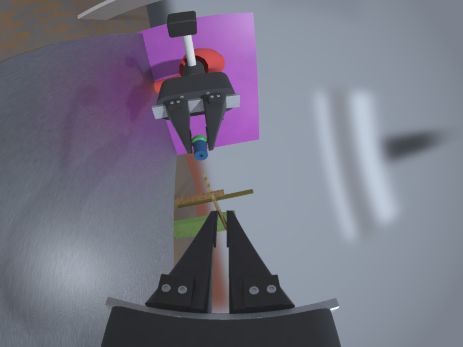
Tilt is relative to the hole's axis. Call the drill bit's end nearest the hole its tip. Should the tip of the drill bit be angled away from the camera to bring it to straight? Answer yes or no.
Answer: no
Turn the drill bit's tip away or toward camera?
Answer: toward
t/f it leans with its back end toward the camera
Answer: true
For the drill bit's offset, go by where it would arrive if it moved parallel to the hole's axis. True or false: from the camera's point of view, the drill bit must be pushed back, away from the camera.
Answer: False
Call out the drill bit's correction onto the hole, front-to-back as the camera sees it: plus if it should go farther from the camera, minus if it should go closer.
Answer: -2.6 mm
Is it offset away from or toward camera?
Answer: Away
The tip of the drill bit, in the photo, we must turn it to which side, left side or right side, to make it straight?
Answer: right
